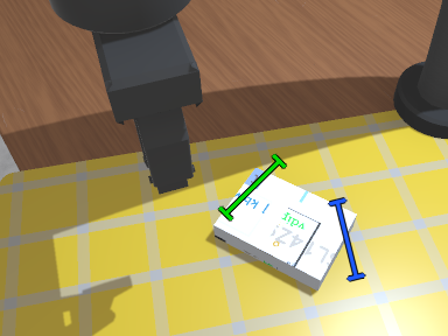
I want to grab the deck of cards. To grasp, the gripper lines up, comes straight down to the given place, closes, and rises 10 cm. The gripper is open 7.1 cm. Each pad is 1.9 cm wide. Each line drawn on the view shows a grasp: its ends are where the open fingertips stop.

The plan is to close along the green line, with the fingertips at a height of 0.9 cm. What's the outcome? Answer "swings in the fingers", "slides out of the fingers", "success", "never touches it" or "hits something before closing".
hits something before closing
